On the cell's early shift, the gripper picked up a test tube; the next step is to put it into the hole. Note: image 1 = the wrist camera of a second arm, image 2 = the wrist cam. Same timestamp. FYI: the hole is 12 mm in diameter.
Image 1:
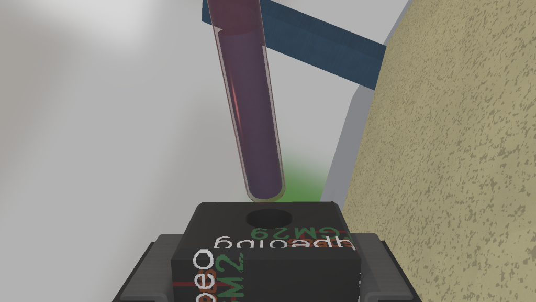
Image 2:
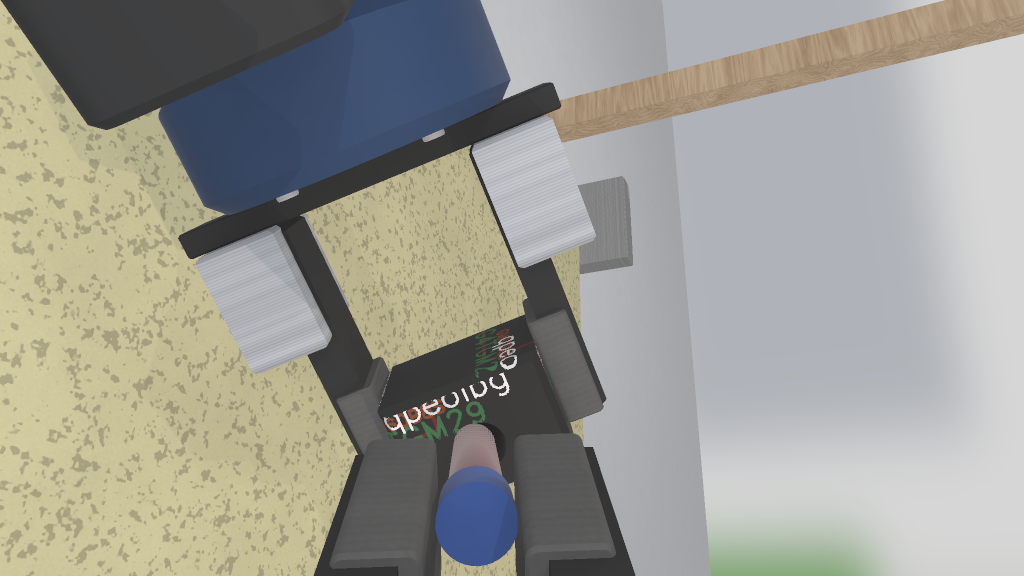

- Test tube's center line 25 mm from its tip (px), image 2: [475, 464]
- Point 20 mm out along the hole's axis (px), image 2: [481, 489]
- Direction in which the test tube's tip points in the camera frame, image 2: [-0.06, 0.05, 1.00]
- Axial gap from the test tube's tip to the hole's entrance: 8.6 mm
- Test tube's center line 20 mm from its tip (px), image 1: [253, 113]
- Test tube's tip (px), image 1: [266, 192]
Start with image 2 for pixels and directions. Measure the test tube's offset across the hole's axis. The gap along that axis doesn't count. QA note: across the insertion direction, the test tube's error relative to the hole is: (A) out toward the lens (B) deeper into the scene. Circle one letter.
A
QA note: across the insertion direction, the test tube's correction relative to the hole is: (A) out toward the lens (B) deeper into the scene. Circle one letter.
B
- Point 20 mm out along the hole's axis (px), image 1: [268, 139]
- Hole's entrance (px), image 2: [481, 446]
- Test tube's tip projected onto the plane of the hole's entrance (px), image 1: [267, 227]
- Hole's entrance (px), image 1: [269, 218]
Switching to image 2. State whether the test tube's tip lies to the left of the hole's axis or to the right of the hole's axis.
Left
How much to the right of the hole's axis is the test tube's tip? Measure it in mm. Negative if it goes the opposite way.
-1.5
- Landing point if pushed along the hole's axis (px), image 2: [474, 427]
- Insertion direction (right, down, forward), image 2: [-0.04, -0.25, 0.97]
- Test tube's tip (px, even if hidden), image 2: [474, 443]
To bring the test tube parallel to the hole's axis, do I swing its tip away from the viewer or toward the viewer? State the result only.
Toward
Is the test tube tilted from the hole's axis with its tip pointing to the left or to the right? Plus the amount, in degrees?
1° left
